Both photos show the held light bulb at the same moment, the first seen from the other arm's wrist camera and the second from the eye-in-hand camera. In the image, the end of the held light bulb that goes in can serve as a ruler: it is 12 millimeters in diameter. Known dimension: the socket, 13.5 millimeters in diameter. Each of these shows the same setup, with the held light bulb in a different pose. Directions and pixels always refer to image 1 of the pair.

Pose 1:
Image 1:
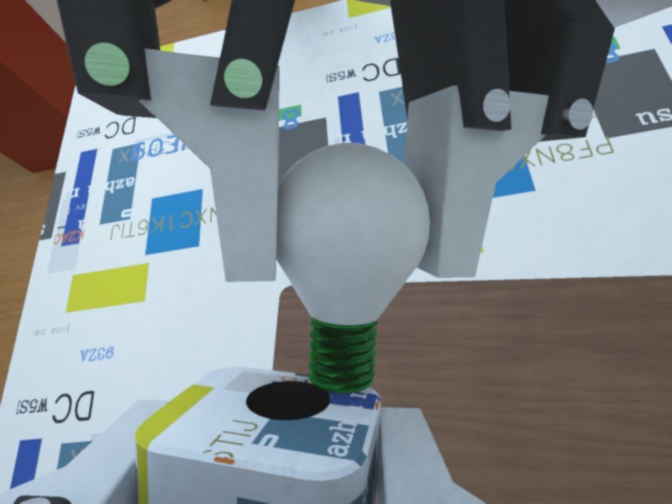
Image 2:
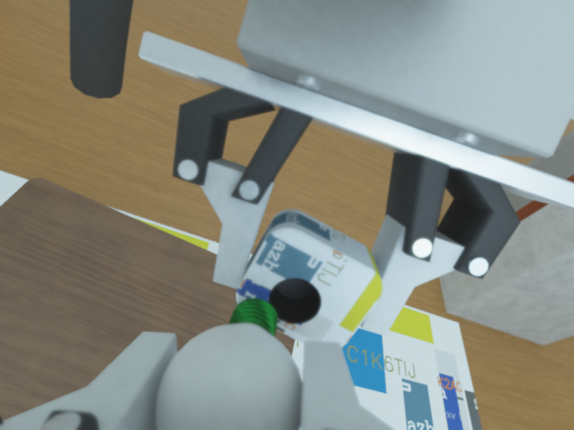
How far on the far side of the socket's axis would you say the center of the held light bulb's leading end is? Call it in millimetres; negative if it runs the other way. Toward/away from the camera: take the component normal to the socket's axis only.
7.1
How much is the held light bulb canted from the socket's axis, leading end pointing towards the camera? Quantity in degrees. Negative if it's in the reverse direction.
-2

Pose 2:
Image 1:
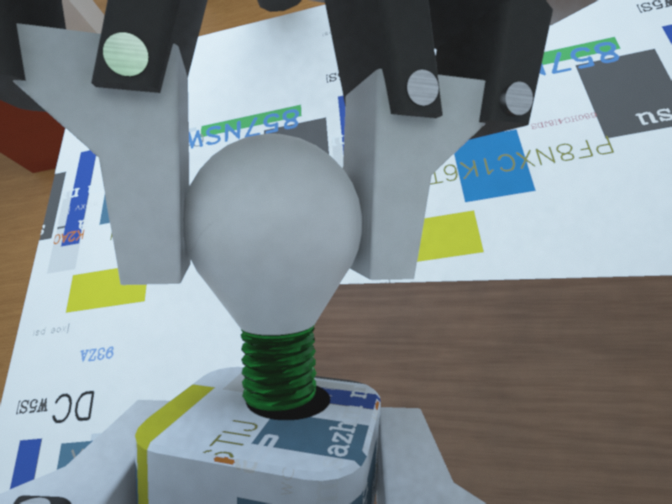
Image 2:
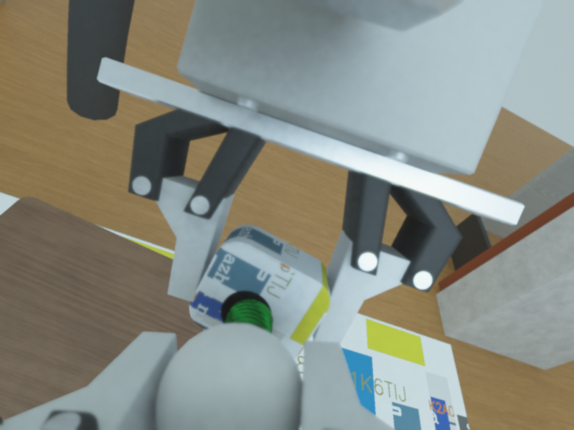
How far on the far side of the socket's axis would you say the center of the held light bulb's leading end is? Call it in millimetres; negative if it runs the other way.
0.8
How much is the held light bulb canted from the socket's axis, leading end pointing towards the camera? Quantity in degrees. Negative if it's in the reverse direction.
-1

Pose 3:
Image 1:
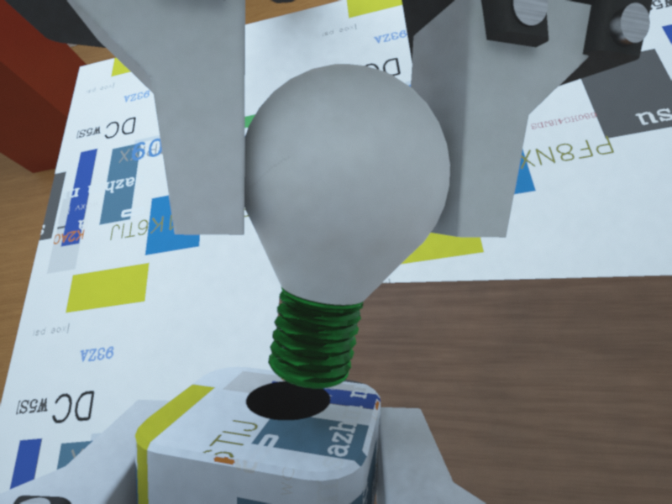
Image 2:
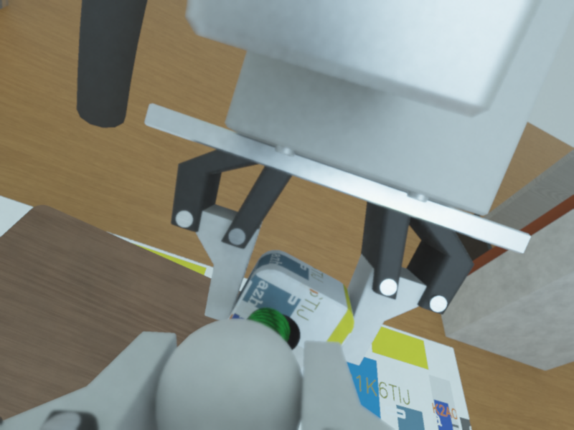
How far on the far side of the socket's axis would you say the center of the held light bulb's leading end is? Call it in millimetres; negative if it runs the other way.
-6.5
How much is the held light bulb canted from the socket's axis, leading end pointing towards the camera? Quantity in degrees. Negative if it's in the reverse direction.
-6

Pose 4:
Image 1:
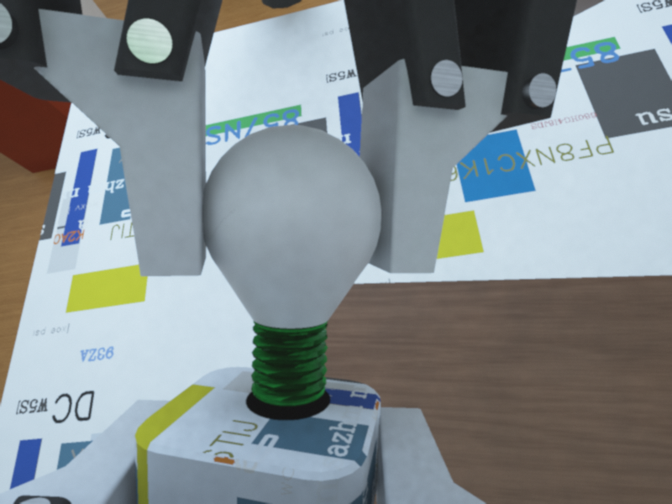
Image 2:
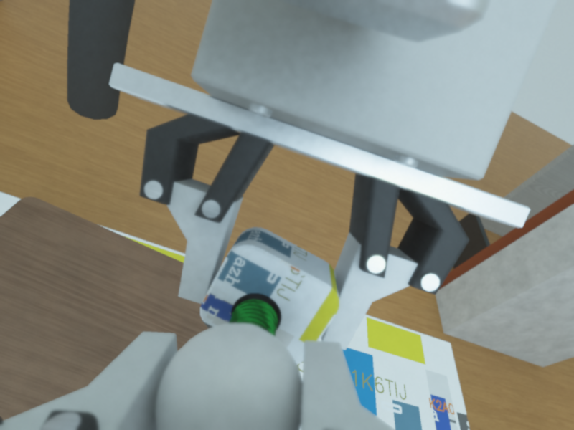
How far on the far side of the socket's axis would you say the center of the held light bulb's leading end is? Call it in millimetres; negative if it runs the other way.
-0.2
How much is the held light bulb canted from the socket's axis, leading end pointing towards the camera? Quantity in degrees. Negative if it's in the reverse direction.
0

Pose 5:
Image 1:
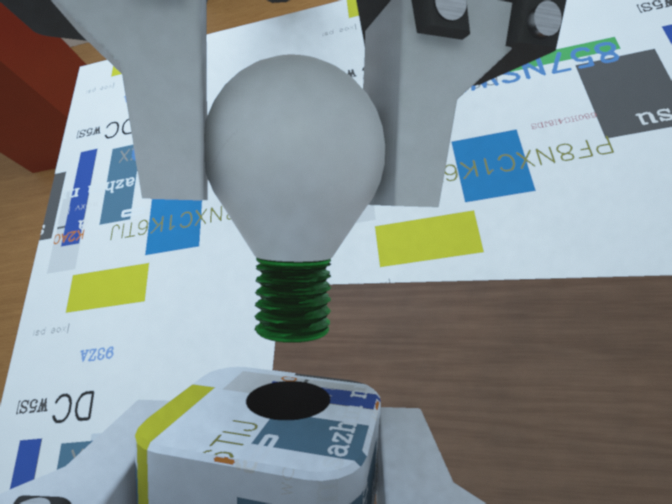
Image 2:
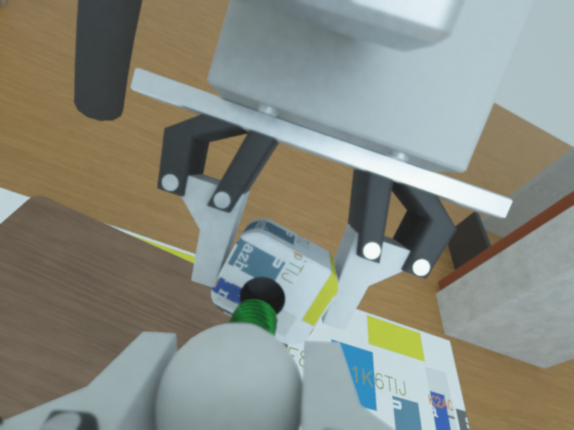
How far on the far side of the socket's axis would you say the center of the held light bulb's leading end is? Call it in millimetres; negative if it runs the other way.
0.1
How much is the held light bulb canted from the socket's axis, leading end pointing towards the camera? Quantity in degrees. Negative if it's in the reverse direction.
0
